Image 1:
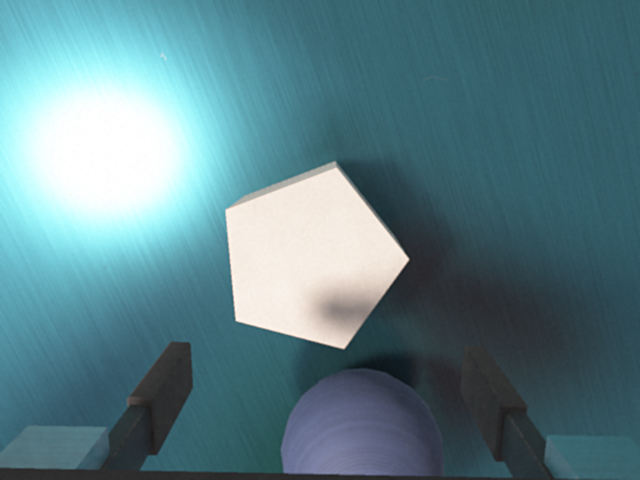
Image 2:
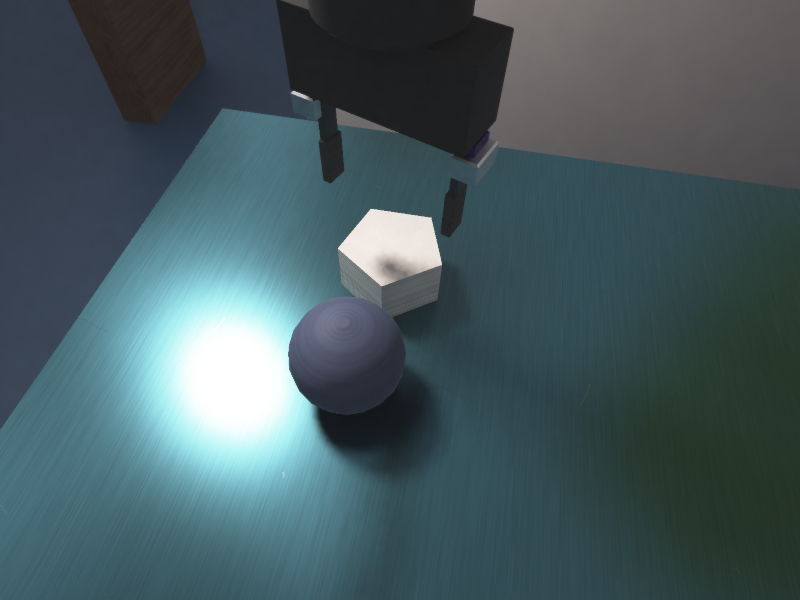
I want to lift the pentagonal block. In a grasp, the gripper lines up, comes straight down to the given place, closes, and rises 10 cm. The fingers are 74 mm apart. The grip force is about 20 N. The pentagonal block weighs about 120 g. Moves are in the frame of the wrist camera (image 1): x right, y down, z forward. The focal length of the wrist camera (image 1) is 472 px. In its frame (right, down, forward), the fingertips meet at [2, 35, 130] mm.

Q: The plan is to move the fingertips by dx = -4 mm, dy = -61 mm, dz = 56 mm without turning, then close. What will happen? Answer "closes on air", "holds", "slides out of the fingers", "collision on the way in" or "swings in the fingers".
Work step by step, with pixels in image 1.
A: Open fingertips: [219, 173] and [407, 175]
Their height above the table: 25 mm
Way in: clear.
The fingers overlap it by 15 mm from their tips.
They meet a corner or a slope.
That's too steep for friction to hold.
Answer: slides out of the fingers
